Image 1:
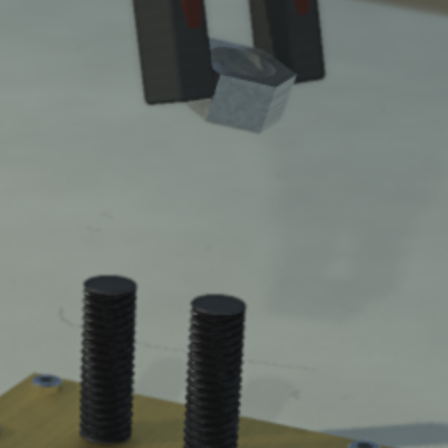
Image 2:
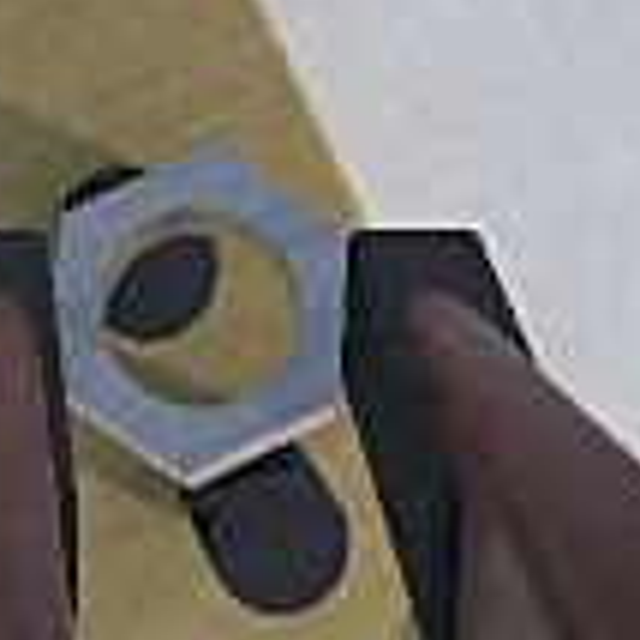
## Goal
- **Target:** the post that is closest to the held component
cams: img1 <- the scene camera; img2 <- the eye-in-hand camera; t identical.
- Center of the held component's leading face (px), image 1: [227, 109]
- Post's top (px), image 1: [218, 302]
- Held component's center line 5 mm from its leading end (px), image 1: [238, 74]
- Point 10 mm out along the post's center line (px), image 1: [222, 233]
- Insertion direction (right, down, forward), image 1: [-0.02, 0.92, 0.38]
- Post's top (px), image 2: [149, 270]
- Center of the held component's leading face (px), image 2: [199, 329]
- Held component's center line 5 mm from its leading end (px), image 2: [198, 313]
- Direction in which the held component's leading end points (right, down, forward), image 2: [0.08, 0.20, 0.98]
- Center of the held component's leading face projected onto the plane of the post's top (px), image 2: [157, 268]
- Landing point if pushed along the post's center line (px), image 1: [216, 303]

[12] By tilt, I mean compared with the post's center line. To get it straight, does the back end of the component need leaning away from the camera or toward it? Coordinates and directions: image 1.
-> Away from the camera

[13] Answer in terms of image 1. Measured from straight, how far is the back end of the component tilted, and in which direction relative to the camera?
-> 8°, toward the camera

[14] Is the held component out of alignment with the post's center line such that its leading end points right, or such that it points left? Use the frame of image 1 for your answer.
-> Left

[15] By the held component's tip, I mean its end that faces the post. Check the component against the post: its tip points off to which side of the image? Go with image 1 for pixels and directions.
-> Left

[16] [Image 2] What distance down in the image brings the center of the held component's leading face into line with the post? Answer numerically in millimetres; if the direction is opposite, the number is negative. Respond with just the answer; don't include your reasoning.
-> 0.1

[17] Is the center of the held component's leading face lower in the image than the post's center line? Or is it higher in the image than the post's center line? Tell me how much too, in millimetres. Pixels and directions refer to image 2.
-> Higher, 0.1 mm
